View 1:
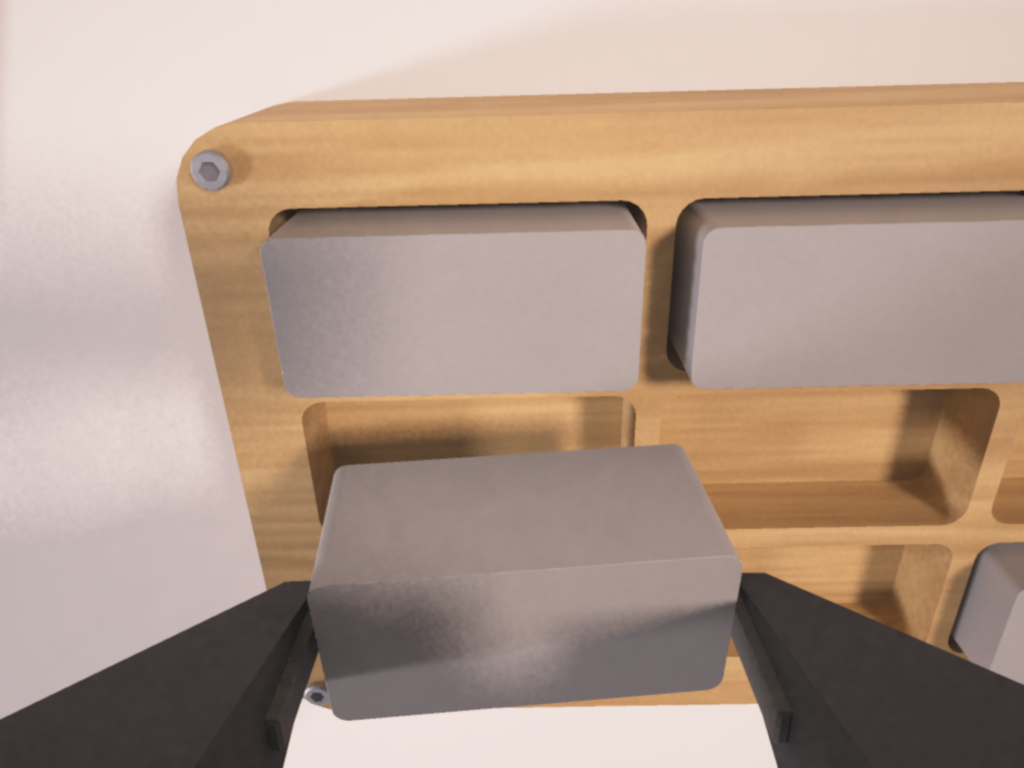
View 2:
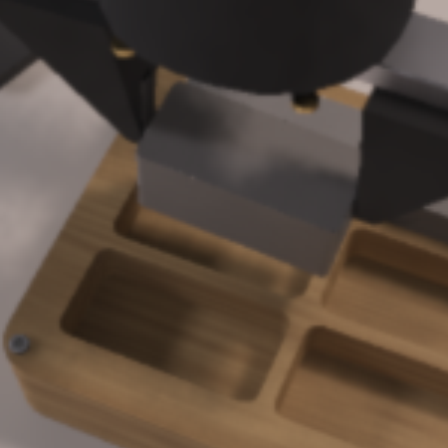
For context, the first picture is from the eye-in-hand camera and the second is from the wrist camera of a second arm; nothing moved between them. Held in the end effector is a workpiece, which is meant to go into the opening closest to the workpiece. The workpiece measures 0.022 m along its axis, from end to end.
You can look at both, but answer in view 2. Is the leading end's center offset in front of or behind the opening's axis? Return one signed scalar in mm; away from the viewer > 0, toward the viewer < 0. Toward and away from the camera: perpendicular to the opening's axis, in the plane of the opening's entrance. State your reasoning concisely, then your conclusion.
View 2: leading end at x=248, y=203, opening at x=223, y=225
View 1: leading end at x=513, y=518, opening at x=471, y=470
Let g be the gap along the axis, d the offset away from view 2's camera, and s the offset to the right in view 2
s ≈ 6.1 mm
In view 2 it looks 4.8 mm out along the axis: 0.53 g + 0.85 d - 0.02 s = 4.8
In view 1 it looks 6.2 mm out along the axis: 0.55 g - 0.71 d - 0.44 s = 6.2
Solving: g = 13.1 mm, d = -2.4 mm
Answer: -2.4

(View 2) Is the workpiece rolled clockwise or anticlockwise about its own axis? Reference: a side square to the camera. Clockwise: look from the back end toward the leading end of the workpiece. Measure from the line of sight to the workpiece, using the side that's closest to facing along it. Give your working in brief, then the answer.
Across its leading end, its midline runs from x=156, y=167 to x=343, y=240
Square to the camera, that would run from x=147, y=192 to x=349, y=214
So it's rolled about 17° clockwise
Answer: Clockwise

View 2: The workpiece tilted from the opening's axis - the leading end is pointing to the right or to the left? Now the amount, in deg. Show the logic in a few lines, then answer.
Leading end at x=248, y=203
20 mm back along its center line: x=253, y=158
If it were straight, that would be at x=248, y=152
The difference has a component of 5.2 px to the right
At about 4.65 px/mm, that's 5.2 / 4.65 = 1.1 mm
Its back end leans asin(1.1 / 20) = 3° that way, so its leading end points to the left
Answer: Left, 3°

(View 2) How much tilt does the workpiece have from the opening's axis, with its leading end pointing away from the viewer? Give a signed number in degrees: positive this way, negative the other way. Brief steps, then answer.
Leading end at x=248, y=203
20 mm back along its center line: x=253, y=158
If it were straight, that would be at x=248, y=152
The difference has a component of 5.6 px toward the viewer
At about 3.76 px/mm, that's 5.6 / 3.76 = 1.5 mm
Its back end leans asin(1.5 / 20) = 4° that way, so its leading end points away from the viewer
Answer: 4
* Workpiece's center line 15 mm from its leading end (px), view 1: x=524, y=598
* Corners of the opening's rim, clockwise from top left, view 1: x=298, y=402, x=637, y=395, x=629, y=531, x=322, y=537
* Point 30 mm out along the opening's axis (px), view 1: x=459, y=609
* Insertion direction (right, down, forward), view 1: [0.00, -0.45, 0.89]
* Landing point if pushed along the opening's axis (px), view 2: x=248, y=232
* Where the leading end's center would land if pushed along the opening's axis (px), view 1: x=513, y=467

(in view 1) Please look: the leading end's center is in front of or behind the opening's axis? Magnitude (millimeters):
In front, 0.8 mm

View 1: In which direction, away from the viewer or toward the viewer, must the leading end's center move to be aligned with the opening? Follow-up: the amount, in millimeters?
Away, 0.8 mm

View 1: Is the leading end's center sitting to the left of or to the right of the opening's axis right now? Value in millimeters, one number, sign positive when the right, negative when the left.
6.5

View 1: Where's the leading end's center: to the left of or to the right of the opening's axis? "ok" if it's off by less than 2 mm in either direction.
Right
